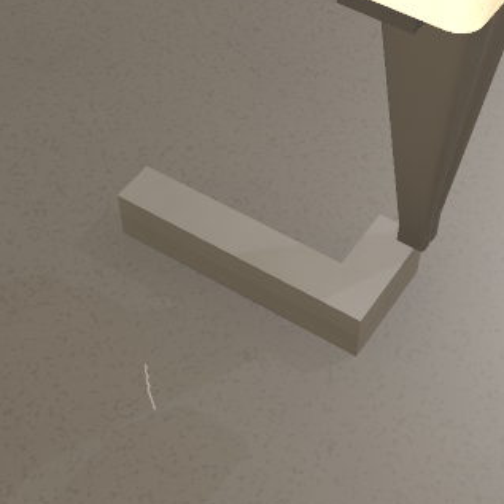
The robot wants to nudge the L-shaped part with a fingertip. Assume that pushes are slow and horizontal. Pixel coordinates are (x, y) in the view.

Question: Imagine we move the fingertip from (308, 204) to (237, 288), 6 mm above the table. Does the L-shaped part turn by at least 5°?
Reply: Yes.
